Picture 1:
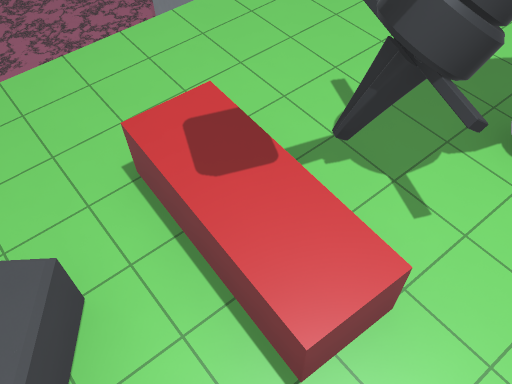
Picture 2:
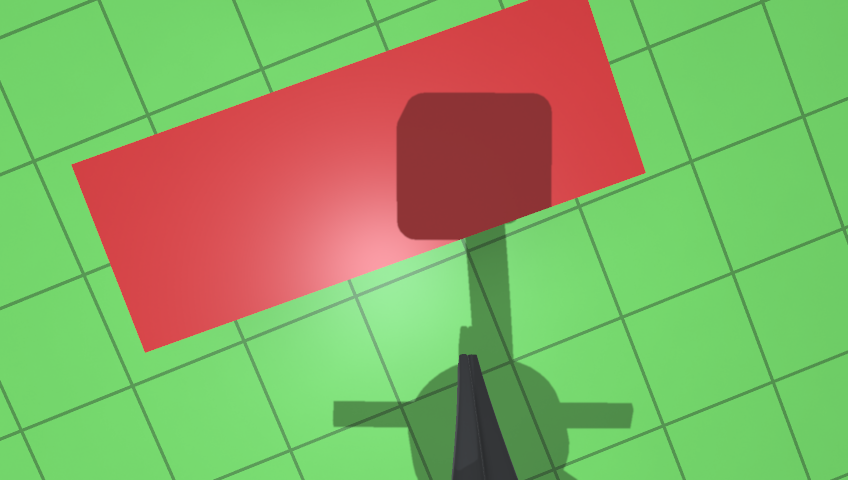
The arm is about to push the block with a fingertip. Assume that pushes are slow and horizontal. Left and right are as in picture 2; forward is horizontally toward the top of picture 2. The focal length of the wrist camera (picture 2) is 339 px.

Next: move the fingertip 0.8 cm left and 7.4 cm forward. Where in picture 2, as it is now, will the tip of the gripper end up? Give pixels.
(445, 154)

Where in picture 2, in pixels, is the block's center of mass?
(371, 179)

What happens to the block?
It slides, and turns counterclockwise by about 20° (seen from above).
